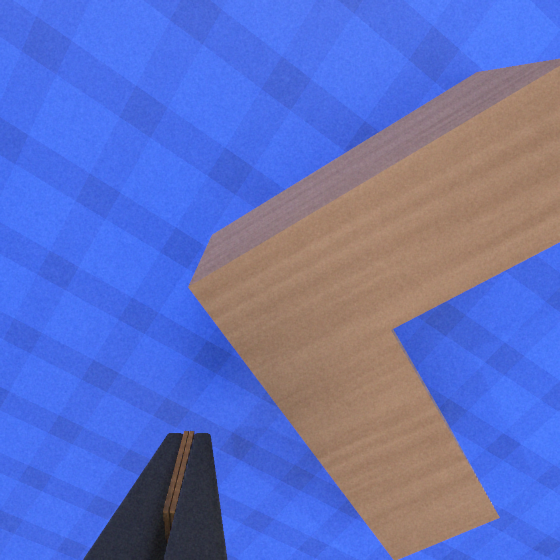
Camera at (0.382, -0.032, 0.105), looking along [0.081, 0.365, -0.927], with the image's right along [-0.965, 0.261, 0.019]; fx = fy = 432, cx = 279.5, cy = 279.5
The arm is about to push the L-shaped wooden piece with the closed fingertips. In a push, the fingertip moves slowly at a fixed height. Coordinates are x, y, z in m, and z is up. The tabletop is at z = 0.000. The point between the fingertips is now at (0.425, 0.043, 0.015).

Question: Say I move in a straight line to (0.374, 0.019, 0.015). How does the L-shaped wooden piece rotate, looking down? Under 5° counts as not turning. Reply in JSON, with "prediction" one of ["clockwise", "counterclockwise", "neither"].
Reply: {"prediction": "neither"}

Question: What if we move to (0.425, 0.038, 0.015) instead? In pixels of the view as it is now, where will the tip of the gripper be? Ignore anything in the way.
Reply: (183, 431)

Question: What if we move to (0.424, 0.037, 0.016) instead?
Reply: (184, 432)

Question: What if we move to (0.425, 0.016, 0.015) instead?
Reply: (152, 362)
